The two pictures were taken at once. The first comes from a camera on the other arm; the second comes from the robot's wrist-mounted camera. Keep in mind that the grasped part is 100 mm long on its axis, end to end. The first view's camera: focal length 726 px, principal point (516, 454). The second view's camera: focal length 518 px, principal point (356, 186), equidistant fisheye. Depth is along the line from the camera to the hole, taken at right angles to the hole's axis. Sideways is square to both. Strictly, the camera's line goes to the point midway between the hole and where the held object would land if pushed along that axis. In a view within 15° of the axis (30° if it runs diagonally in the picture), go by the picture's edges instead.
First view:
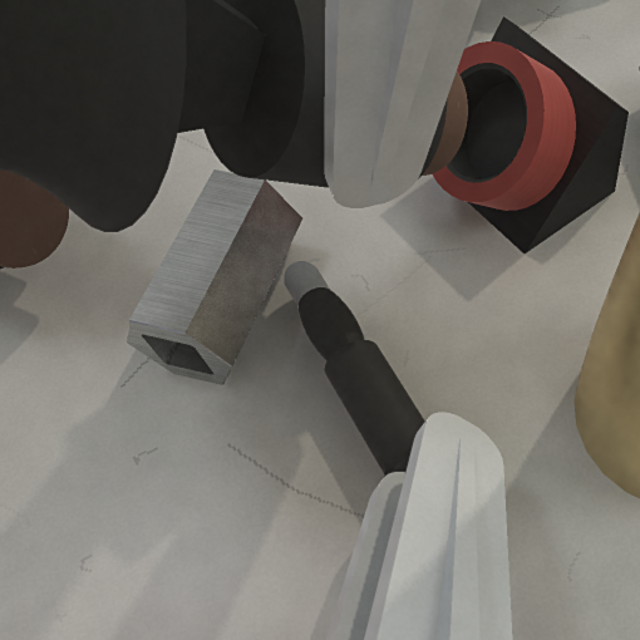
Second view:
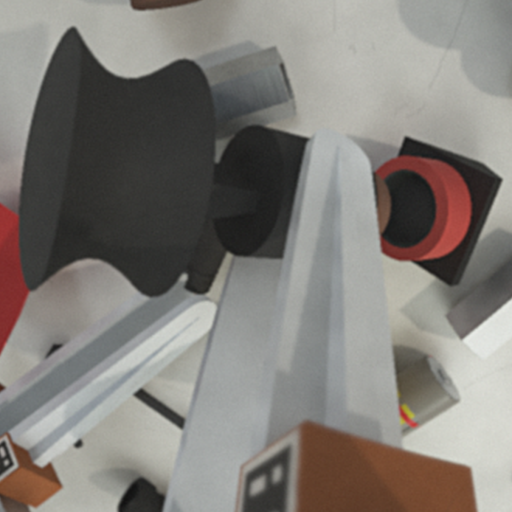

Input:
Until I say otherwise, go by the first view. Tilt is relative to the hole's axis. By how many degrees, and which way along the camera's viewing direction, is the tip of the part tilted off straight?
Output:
5° toward the camera
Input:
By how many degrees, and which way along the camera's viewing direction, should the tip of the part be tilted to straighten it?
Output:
5° away from the camera
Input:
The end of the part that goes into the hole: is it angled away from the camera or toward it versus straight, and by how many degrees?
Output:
Toward the camera, 5°
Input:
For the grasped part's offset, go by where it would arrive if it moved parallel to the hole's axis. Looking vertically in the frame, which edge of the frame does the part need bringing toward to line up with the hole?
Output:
The top edge
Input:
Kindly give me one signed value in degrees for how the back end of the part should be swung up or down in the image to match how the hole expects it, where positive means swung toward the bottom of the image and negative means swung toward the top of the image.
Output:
-5°
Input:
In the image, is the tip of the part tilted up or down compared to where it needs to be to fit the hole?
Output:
up
